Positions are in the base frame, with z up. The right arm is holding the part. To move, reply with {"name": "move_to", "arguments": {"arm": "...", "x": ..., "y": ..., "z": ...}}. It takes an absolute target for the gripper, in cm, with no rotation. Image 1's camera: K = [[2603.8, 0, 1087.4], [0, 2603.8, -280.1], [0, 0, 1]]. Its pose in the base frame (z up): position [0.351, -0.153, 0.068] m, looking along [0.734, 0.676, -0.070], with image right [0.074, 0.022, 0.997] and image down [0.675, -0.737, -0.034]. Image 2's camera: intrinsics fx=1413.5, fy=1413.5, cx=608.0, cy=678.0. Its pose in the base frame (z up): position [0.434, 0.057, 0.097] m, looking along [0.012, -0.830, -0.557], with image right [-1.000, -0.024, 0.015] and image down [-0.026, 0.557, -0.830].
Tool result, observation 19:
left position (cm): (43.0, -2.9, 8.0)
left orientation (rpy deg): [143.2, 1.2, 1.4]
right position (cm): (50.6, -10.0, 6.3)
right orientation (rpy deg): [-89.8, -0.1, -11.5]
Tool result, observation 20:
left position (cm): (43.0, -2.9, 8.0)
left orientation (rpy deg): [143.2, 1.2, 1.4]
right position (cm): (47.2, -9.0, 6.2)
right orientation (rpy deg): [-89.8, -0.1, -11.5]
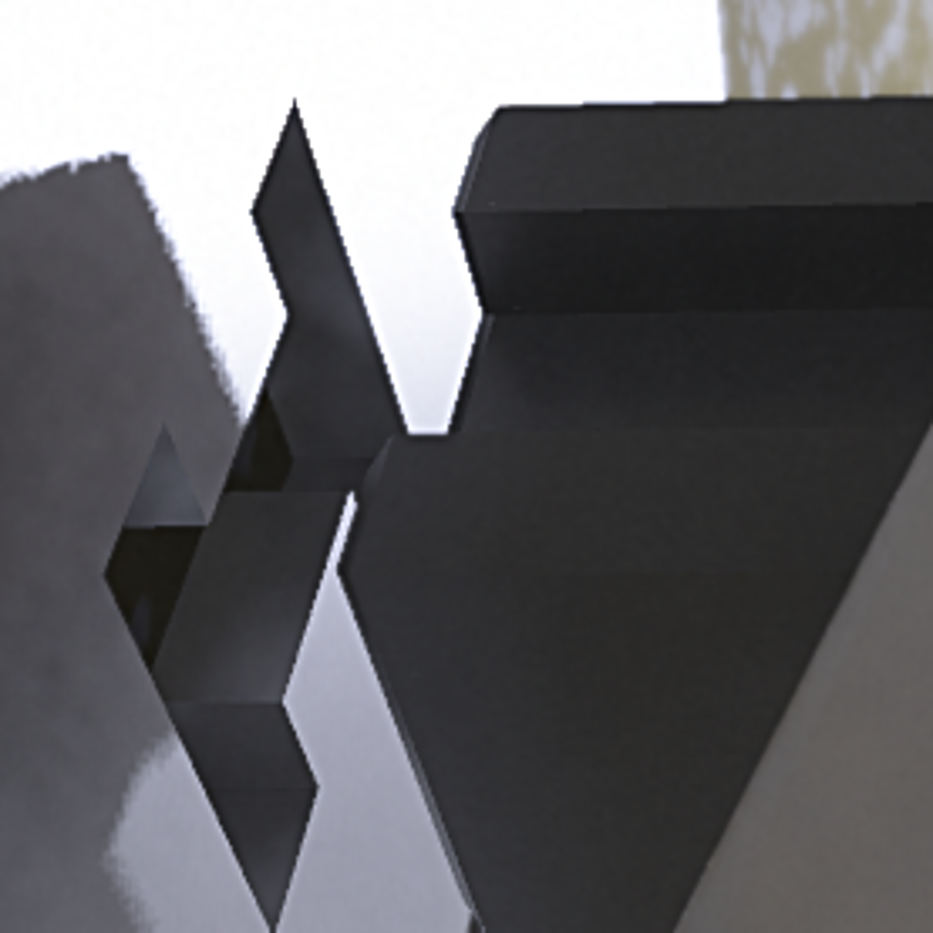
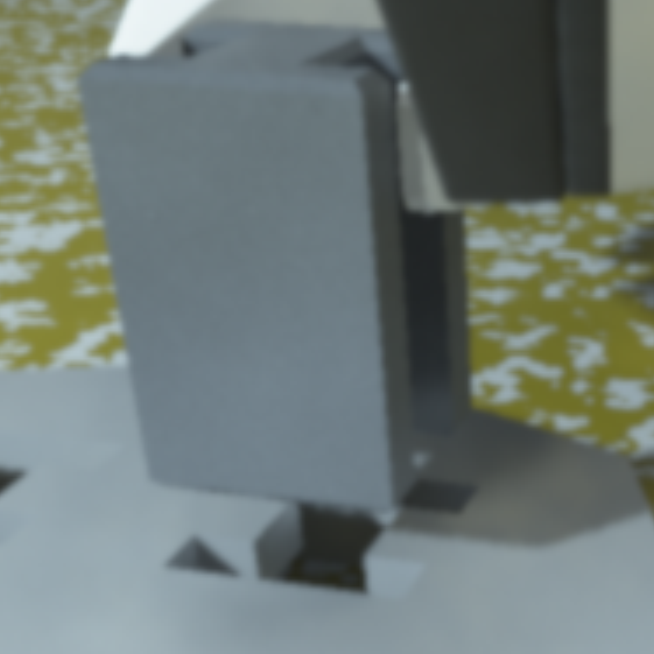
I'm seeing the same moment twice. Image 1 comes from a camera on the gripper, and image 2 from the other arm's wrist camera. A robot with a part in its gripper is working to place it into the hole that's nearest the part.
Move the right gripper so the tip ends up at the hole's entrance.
{"name": "move_to", "arguments": {"arm": "right", "x": 47.2, "y": -9.0, "z": 5.3}}
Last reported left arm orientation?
[143.2, 1.2, 1.4]
